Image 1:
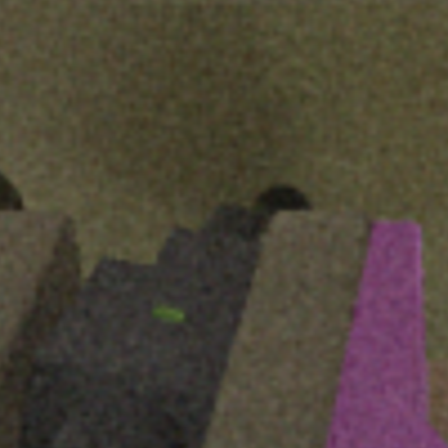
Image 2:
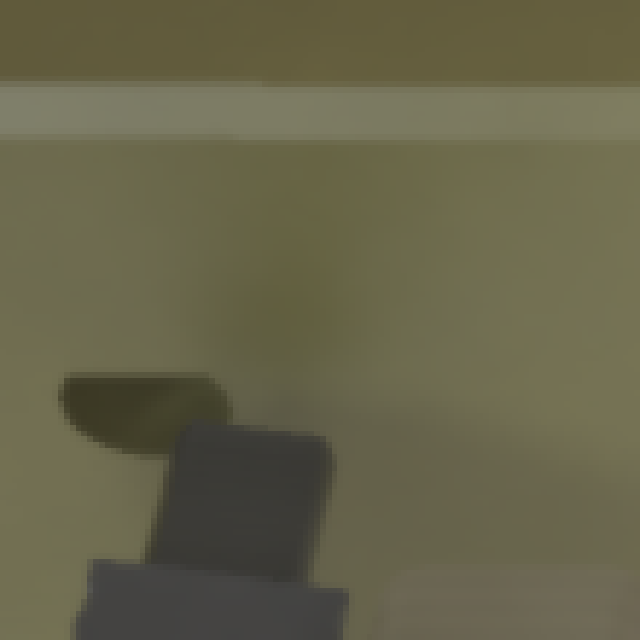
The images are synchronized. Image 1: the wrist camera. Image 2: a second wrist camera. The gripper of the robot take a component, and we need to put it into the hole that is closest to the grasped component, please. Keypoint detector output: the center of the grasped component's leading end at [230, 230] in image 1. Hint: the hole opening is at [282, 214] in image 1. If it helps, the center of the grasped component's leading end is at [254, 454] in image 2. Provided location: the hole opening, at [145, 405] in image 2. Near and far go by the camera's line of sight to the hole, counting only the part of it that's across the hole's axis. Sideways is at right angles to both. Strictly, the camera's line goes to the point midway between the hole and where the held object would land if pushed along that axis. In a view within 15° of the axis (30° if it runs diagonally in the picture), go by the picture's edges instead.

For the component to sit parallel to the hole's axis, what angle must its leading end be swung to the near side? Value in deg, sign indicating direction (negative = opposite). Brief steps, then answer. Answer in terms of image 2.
If it were straight, the component would be seen about 56° from end-on
It's seen about 56° from end-on
Its rear end leans 56 - 56 = 0°
Final answer: 0
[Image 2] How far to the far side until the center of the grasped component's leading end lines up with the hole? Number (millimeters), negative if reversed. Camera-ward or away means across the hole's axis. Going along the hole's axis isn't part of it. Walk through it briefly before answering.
Image 2: leading end at [254, 454], hole at [145, 405]
Image 1: leading end at [230, 230], hole at [282, 214]
Let g be the gap along the axis, d the offset away from image 2's camera, and s the offset to the right in image 2
s ≈ 3.7 mm
In image 2 it looks 0.8 mm out along the axis: 0.82 g + 0.57 d - 0.01 s = 0.8
In image 1 it looks 2.7 mm out along the axis: 0.48 g - 0.87 d + 0.11 s = 2.7
Solving: g = 2.1 mm, d = -1.5 mm
Final answer: 1.5
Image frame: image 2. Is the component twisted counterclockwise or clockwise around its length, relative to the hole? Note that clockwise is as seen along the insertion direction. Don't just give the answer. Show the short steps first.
Across its leading end, its midline runs from [172, 443] to [337, 464]
Matched to the hole, that would run from [173, 454] to [336, 454]
So it's rolled about 13° clockwise
Final answer: clockwise
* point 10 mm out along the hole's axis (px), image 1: [255, 273]
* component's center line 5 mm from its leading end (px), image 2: [221, 594]
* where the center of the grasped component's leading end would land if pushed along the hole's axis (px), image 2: [268, 398]
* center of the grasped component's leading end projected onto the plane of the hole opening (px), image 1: [236, 218]
